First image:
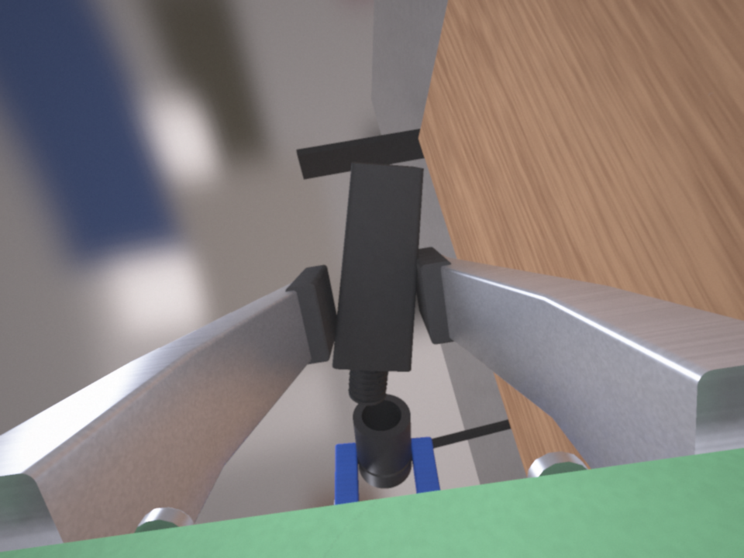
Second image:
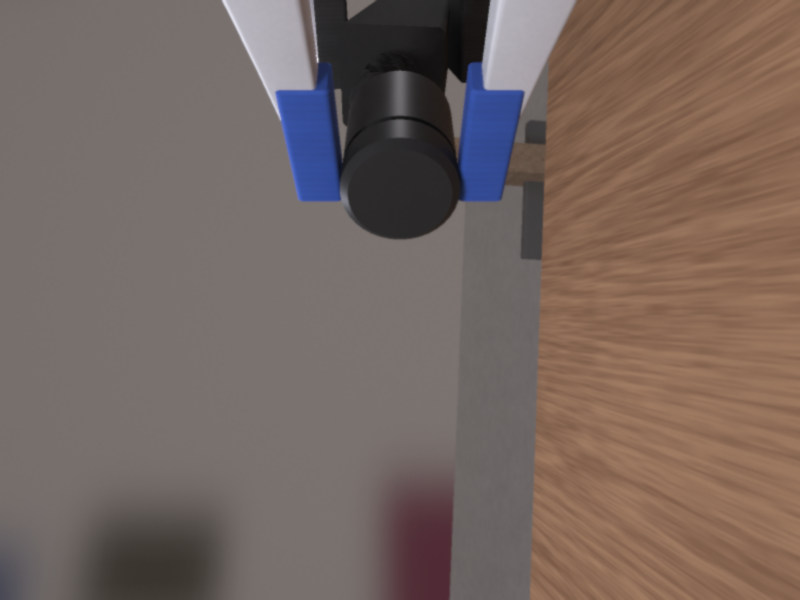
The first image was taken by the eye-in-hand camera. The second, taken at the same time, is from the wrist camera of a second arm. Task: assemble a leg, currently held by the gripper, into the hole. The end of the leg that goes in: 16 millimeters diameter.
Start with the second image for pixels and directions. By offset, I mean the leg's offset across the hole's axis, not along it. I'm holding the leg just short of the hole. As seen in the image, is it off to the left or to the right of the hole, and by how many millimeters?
To the left, 5.2 mm

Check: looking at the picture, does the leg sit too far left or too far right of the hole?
Too far left

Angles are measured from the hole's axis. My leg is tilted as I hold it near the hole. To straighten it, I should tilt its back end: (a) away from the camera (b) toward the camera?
b

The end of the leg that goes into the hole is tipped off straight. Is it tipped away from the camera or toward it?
toward

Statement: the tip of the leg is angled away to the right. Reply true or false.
false

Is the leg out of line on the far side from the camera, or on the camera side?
On the far side from the camera, 1.3 mm.

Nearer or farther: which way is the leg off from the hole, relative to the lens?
Farther
